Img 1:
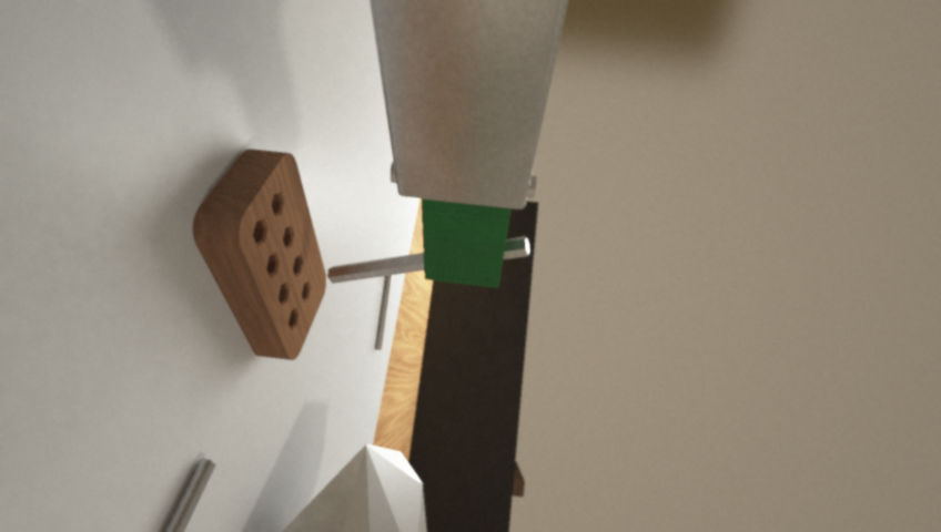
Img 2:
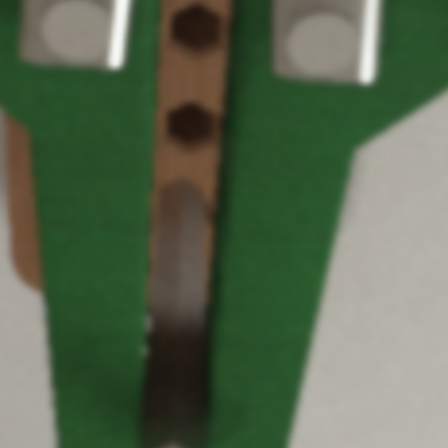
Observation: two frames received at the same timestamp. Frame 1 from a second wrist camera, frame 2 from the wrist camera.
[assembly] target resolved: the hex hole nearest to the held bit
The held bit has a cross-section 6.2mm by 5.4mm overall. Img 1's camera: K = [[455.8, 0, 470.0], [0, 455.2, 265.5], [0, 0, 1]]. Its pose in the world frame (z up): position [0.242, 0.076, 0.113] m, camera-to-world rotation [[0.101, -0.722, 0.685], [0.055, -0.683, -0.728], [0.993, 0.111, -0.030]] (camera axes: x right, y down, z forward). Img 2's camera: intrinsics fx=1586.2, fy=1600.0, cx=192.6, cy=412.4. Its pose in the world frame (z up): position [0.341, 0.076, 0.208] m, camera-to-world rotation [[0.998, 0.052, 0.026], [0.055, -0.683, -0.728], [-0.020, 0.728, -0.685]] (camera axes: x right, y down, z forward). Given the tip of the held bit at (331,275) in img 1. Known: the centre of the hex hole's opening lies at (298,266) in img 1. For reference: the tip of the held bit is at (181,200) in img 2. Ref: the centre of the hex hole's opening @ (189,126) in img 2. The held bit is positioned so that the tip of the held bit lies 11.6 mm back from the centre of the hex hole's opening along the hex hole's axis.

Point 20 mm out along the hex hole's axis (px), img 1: (355,272)
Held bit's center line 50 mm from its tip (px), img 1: (468,254)
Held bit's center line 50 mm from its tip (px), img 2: (174,380)
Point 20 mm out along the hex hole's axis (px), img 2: (185,234)
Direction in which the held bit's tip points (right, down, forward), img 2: [0.01, -0.44, 0.90]
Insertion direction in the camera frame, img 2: [0.02, -0.73, 0.68]
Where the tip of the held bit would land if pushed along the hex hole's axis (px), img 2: (183,140)
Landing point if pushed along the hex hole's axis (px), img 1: (298,271)
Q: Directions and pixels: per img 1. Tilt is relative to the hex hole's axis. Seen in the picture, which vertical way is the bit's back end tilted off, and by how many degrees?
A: Up, 13°
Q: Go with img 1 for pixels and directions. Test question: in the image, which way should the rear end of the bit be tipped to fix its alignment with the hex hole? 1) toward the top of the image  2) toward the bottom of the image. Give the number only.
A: 2
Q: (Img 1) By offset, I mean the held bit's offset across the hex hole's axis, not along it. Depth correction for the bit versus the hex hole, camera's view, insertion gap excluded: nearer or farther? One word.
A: nearer
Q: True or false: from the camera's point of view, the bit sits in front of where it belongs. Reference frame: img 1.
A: False
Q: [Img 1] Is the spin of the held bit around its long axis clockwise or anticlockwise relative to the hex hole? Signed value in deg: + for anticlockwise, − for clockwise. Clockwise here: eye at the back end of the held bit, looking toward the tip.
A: 0
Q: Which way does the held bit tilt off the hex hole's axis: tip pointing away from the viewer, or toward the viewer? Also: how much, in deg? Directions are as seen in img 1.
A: Away, 16°
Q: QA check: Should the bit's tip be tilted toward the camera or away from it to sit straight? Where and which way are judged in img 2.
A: The tip should be tilted 21° toward the camera.
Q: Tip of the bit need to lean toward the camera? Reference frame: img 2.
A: Yes
